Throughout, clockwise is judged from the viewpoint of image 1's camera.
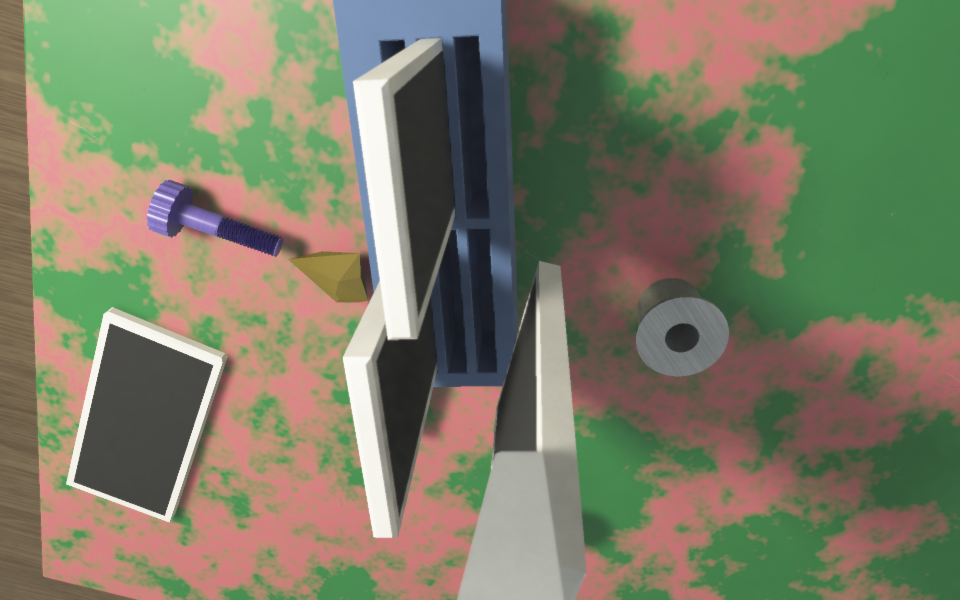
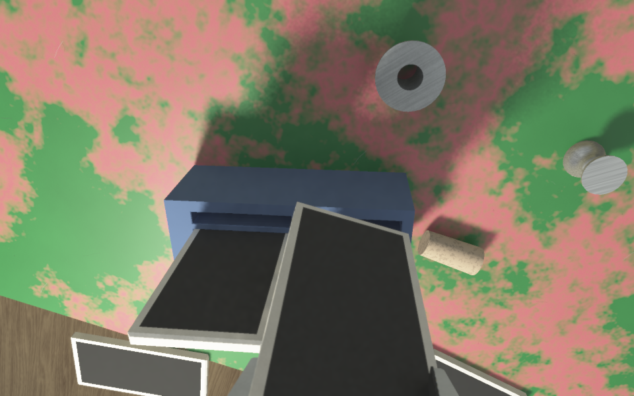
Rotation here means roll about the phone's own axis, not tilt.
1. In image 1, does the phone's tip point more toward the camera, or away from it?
Away
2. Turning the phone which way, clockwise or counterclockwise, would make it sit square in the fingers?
Counterclockwise
